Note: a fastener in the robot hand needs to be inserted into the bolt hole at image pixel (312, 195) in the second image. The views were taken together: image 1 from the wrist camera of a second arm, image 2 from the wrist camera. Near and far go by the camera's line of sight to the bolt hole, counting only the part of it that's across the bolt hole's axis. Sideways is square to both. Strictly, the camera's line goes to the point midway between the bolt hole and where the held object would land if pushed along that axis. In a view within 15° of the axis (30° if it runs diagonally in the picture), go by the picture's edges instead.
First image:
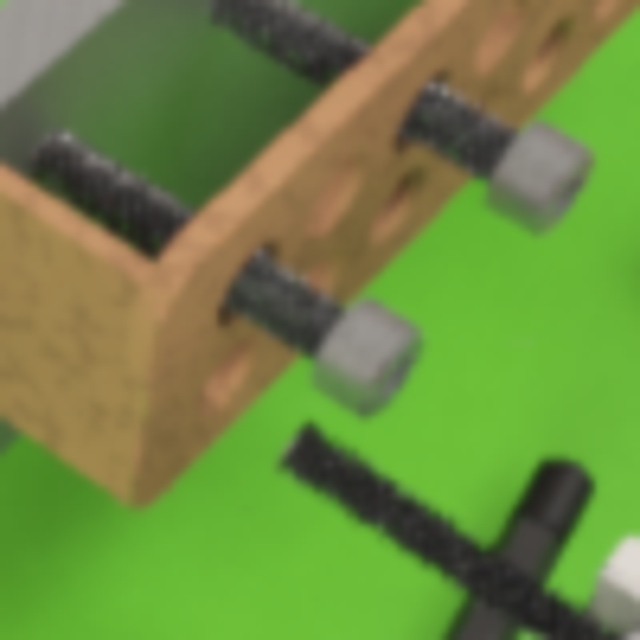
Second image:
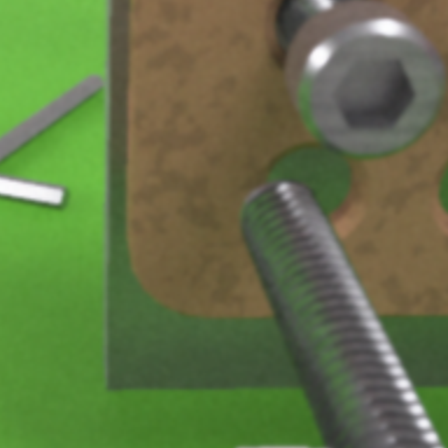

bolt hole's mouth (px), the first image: (230, 375)
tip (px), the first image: (292, 443)
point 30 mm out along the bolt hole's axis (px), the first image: (436, 511)
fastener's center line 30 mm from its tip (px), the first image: (510, 591)
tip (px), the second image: (279, 213)
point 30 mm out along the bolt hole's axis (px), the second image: (381, 339)
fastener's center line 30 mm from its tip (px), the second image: (373, 426)
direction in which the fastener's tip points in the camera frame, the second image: [-0.08, -0.51, 0.86]
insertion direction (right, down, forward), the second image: [0.00, -0.39, 0.92]
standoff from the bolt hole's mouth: 12.8 mm
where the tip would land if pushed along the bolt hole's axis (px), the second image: (258, 162)
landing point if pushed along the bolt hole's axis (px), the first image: (204, 385)
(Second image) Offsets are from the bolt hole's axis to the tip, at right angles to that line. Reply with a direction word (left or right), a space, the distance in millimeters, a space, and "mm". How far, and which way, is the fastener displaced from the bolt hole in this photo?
left 3.7 mm
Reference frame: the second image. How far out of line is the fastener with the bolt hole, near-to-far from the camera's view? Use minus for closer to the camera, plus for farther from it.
-5.9 mm
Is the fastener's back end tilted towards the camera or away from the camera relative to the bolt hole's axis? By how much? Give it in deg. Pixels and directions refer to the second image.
away, 9°
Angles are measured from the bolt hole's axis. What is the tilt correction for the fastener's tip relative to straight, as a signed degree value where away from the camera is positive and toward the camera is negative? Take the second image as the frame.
+9°
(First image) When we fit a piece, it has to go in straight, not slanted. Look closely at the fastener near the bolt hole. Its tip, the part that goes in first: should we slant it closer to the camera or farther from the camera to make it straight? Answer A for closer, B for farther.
B
